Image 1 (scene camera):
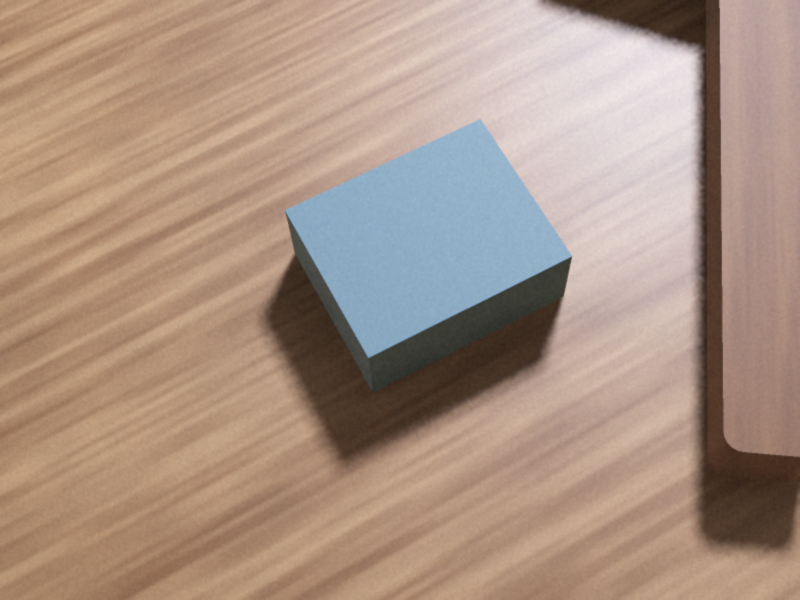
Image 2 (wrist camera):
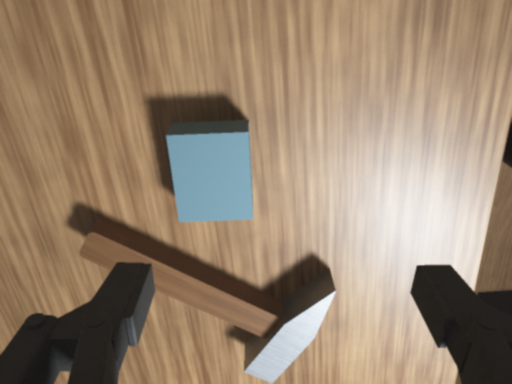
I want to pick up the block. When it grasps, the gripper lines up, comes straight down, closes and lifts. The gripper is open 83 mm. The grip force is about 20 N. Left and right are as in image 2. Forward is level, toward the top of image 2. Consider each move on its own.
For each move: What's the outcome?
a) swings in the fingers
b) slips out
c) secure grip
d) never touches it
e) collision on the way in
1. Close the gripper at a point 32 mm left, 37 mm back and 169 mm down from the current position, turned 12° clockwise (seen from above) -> c
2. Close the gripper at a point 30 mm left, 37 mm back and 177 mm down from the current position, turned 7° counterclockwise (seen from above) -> c
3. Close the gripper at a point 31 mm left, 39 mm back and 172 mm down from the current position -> c
